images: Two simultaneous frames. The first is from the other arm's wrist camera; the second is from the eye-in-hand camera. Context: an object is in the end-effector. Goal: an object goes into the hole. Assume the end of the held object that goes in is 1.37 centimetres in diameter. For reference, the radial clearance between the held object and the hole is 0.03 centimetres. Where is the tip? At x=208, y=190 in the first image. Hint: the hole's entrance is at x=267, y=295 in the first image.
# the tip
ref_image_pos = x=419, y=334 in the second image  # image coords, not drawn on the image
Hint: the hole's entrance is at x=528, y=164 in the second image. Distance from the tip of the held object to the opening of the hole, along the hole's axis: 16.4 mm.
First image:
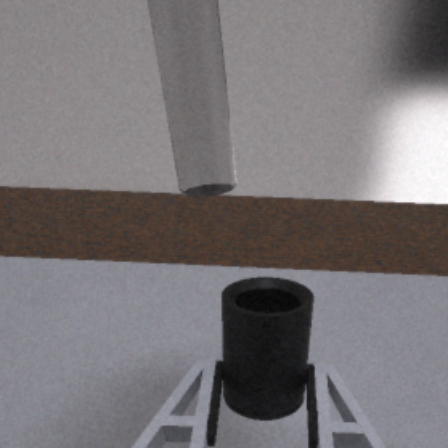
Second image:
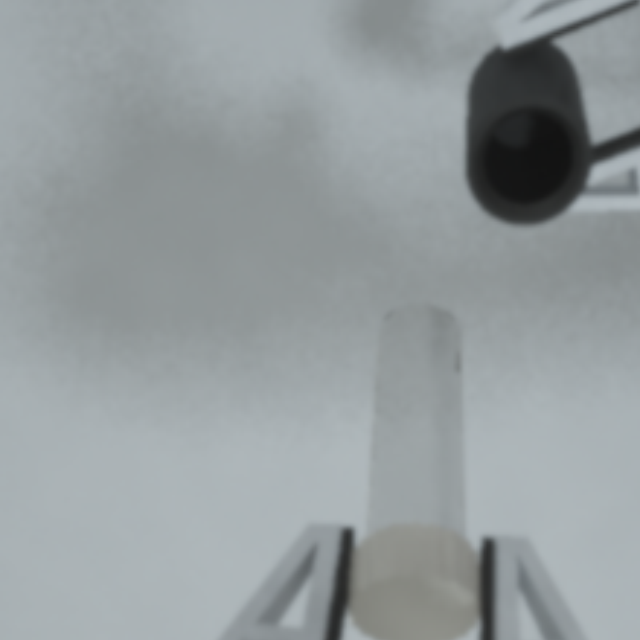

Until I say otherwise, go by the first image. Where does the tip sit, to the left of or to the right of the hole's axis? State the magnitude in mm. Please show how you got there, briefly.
Tip at x=208, y=190, hole at x=267, y=295
Gap along the axis ≈ 16.4 mm
Pushed straight in, it lands at x=210, y=257
Its miss has a component of 56.4 px to the left
Scale that way ≈ 4.21 px/mm
Offset = 56.4 / 4.21 = 13.4 mm
=> 13.4 mm left

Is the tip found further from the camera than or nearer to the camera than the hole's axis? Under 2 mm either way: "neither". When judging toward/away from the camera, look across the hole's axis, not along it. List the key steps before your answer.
The first image: tip at x=208, y=190, hole at x=267, y=295
The second image: tip at x=419, y=334, hole at x=528, y=164
Let g be the gap along the axis, d the offset away from the first image's camera, and s the offset to the right in the first image
s ≈ -13.4 mm
In the first image it looks 24.0 mm out along the axis: 0.91 g + 0.41 d + 0.03 s = 24.0
In the second image it looks -19.9 mm across the axis (right is positive): -0.98 d - 0.2 s = -19.9
Solving: g = 16.4 mm, d = 23.0 mm
=> Further

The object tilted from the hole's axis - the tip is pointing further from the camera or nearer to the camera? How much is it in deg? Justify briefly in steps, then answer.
If it were straight, the object would be seen about 77° from end-on
It's seen about 78° from end-on
Its rear end leans 78 - 77 = 1° further from the camera, so its tip points nearer to the camera
=> 1° nearer

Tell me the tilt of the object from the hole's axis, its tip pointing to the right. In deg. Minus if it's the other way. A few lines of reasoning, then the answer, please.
Tip at x=208, y=190
30 mm back along its center line: x=187, y=34
If it were straight, that would be at x=203, y=33
The difference has a component of 16.3 px to the left
At about 4.98 px/mm, that's 16.3 / 4.98 = 3.3 mm
Its rear end leans asin(3.3 / 30) = 6° that way, so its tip points to the right
=> 6
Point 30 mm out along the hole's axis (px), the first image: x=273, y=143
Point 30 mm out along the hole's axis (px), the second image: x=536, y=258
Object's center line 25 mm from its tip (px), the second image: x=417, y=443
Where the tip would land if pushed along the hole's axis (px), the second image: x=424, y=283
